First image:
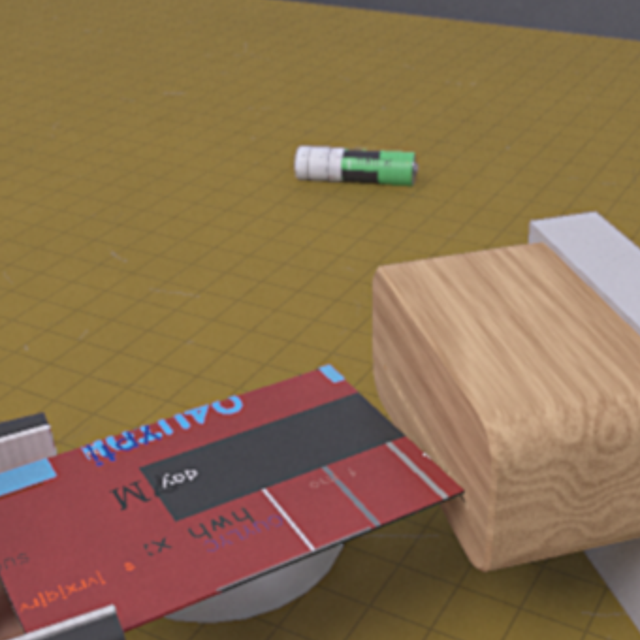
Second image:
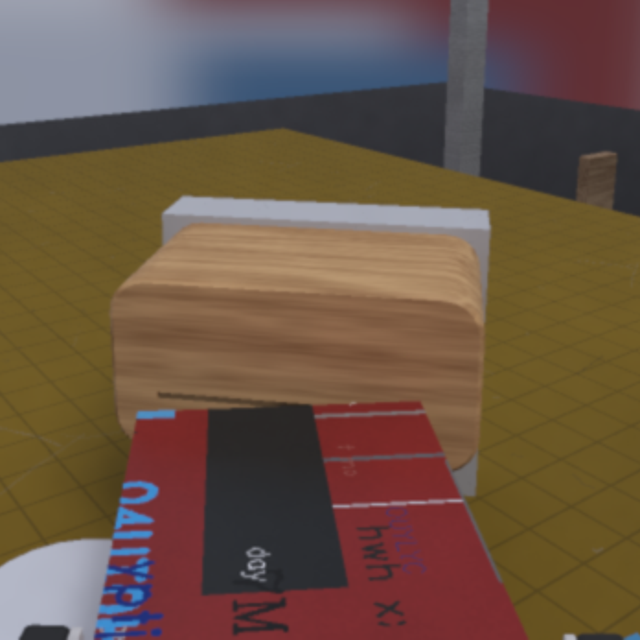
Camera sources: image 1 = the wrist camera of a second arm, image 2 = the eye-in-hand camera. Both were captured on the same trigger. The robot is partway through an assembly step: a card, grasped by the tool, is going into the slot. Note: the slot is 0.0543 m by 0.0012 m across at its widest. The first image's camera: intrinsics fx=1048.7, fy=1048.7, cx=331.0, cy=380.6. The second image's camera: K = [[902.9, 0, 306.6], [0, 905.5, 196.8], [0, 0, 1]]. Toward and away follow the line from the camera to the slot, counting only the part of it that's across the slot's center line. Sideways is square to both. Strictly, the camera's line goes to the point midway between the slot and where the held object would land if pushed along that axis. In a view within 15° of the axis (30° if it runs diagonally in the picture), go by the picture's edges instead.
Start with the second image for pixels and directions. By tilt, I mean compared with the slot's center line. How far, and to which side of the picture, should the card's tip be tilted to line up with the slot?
13° to the right
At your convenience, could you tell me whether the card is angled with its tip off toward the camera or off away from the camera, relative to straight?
Away
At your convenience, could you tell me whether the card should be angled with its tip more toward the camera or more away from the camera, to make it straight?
Toward
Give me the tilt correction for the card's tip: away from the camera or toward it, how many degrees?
Toward the camera, 5°
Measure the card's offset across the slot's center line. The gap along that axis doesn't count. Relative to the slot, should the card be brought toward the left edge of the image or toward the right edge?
It should be brought toward the right edge.
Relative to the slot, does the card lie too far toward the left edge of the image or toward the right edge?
It lies too far toward the left edge.
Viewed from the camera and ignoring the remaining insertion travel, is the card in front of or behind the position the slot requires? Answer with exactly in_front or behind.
in_front
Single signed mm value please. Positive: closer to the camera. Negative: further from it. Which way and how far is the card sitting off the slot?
2.7
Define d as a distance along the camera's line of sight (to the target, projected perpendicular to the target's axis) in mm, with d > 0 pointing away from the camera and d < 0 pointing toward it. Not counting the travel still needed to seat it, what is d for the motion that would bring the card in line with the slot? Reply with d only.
2.7
